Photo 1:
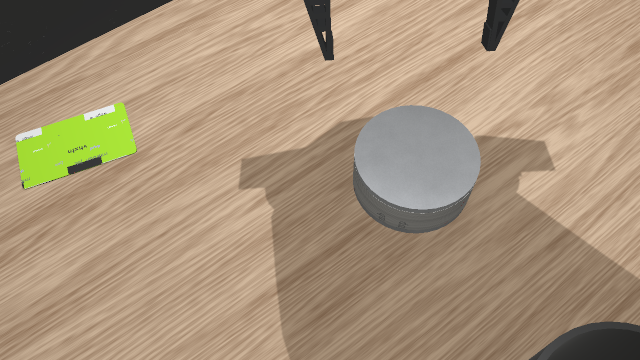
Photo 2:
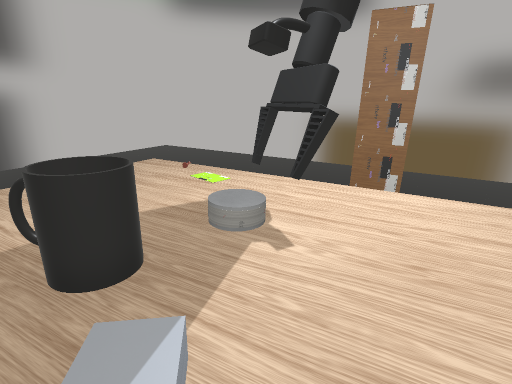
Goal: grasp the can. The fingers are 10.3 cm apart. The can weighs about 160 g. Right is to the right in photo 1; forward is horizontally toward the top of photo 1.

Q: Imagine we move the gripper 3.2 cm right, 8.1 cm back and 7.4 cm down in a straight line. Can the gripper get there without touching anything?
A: No
